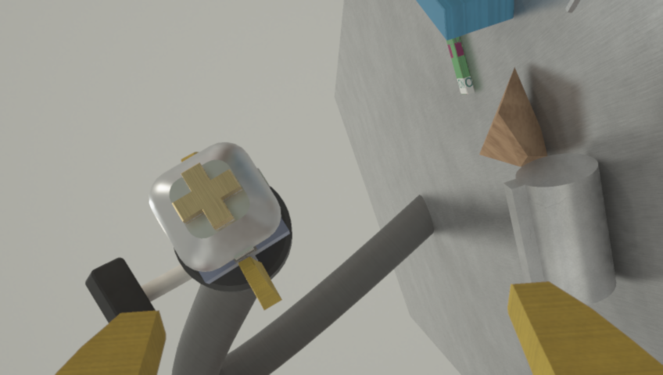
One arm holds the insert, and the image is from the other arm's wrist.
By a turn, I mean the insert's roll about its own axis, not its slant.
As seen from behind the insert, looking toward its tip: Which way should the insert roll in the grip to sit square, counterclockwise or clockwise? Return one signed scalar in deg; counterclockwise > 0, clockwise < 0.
2.1
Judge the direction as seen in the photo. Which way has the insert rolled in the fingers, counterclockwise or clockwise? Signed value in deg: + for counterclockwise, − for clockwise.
2.1
